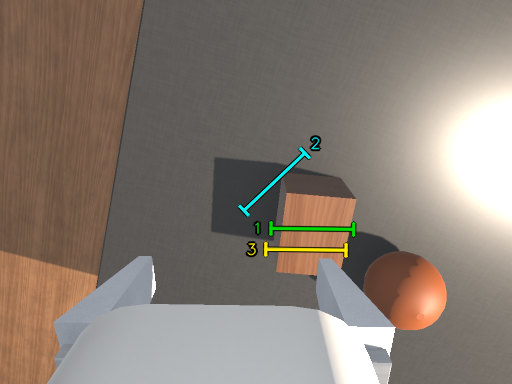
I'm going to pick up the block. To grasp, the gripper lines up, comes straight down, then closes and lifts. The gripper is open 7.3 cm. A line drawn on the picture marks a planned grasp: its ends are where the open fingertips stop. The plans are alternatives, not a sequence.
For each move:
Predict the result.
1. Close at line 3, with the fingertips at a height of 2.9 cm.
It's held firmly, and lifts cleanly.
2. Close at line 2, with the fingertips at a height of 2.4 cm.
It slips out as the fingers close.
